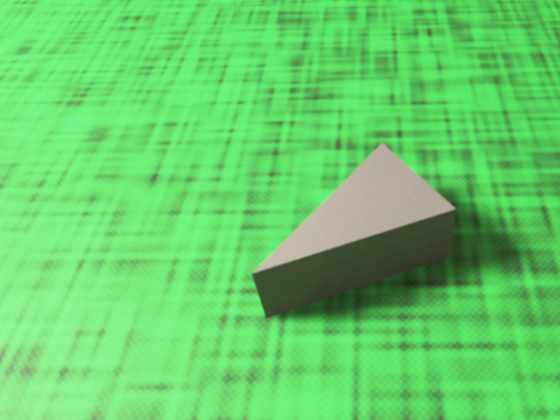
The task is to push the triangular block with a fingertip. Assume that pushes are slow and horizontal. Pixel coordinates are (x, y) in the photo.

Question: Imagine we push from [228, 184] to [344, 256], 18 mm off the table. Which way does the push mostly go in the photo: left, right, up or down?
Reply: right

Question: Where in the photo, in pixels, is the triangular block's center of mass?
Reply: [368, 228]

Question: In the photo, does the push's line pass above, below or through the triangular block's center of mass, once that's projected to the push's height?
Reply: Below it

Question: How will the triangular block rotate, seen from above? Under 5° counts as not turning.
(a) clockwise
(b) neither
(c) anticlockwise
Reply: c
